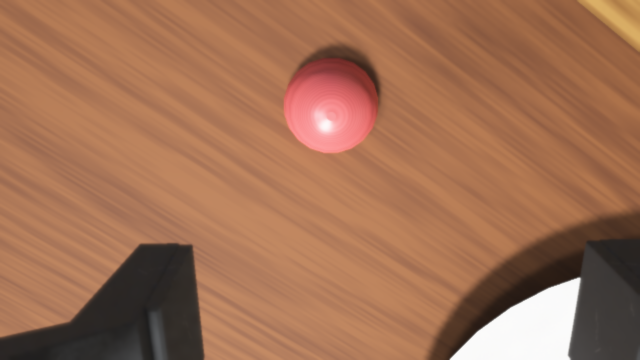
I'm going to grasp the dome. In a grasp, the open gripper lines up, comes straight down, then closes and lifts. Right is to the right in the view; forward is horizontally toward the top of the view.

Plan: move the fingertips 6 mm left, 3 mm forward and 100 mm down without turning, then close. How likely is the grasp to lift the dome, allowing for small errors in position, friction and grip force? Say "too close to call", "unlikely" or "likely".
too close to call

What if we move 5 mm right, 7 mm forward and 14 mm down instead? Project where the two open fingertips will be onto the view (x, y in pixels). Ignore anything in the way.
[239, 233] and [576, 230]
